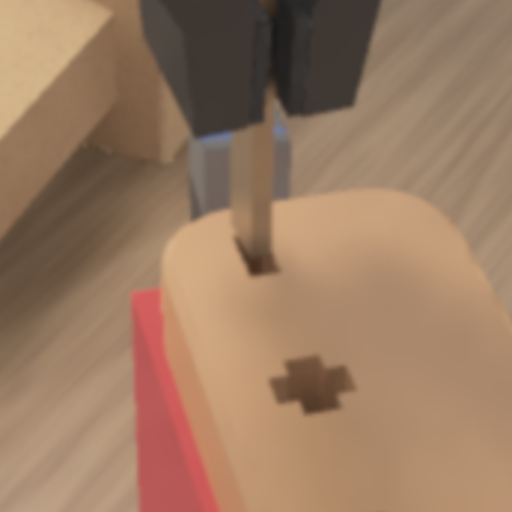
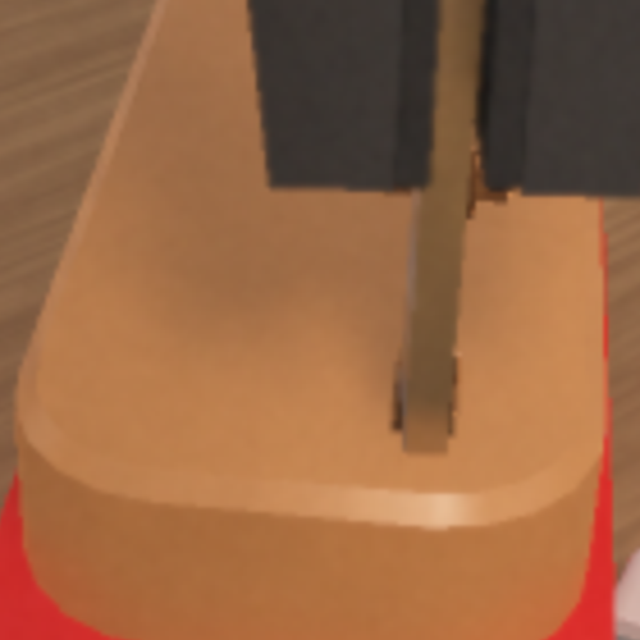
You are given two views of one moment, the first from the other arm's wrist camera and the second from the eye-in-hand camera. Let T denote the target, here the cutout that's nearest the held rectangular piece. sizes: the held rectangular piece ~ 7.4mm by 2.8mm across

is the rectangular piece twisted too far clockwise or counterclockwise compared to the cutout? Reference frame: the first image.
counterclockwise

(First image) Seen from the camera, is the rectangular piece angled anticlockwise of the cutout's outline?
Yes

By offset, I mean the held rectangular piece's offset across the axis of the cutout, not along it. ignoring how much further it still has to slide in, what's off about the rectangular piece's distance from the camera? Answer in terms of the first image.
it's too far

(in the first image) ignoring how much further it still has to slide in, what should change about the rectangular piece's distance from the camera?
make it closer

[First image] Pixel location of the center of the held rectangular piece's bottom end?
(251, 239)

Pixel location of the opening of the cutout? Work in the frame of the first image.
(256, 253)

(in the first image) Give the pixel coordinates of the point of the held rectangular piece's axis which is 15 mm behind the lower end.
(252, 143)

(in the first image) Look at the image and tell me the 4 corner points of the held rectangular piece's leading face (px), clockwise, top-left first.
(231, 225), (251, 220), (271, 253), (250, 258)

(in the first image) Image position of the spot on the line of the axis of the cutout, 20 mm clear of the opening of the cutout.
(258, 123)

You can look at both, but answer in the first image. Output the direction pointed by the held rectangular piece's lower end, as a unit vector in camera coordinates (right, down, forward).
[-0.03, 0.81, 0.59]

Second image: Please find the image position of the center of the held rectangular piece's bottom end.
(423, 416)

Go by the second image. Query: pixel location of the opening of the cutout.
(426, 390)

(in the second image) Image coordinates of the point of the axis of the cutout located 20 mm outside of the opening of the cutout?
(444, 136)

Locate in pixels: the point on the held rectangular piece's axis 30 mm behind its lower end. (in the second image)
(451, 14)

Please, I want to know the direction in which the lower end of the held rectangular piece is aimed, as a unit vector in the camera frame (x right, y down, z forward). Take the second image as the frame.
[-0.04, 0.86, 0.52]

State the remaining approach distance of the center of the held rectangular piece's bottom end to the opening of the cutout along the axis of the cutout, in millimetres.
0 mm

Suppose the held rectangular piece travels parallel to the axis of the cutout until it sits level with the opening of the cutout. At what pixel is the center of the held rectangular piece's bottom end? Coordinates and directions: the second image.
(423, 418)

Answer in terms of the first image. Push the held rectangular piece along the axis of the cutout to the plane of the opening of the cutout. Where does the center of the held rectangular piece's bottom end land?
(251, 240)
